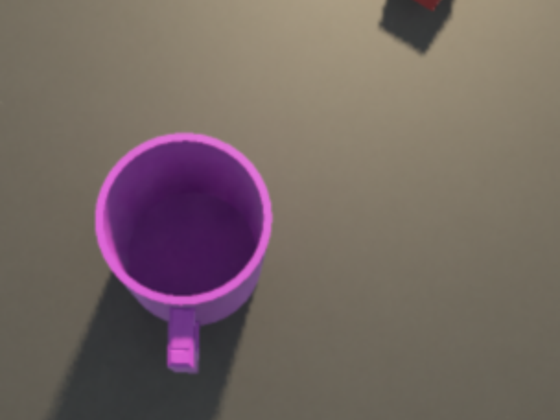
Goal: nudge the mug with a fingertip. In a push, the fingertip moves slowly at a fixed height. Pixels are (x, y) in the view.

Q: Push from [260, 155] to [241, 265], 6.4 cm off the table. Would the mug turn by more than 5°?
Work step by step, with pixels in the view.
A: In the view, it goes mostly down.
The center of mass is at [189, 252]. Projected to the push's height, it's at [186, 243].
The push's line passes right of the center of mass.
Pushing down, right of the center of mass, turns it clockwise.
Answer: Yes
